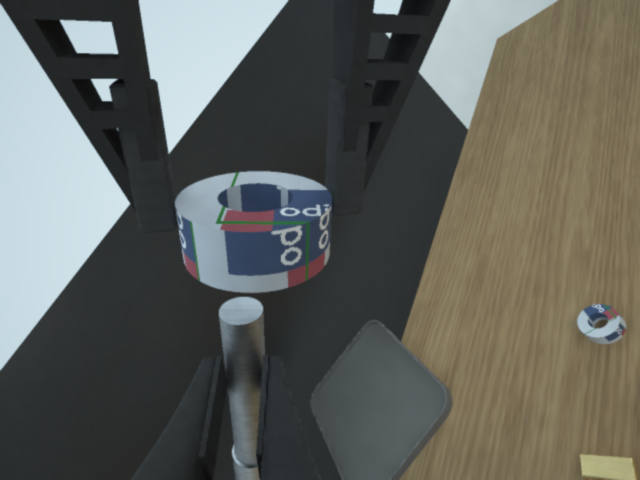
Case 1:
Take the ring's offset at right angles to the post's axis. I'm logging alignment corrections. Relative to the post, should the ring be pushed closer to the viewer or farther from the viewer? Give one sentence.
It should be pushed farther from the viewer.

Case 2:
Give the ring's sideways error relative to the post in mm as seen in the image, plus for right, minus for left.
+5.2 mm

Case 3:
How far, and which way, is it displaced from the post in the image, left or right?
5.2 mm right

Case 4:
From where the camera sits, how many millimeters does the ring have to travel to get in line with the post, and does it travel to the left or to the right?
5.2 mm, to the left
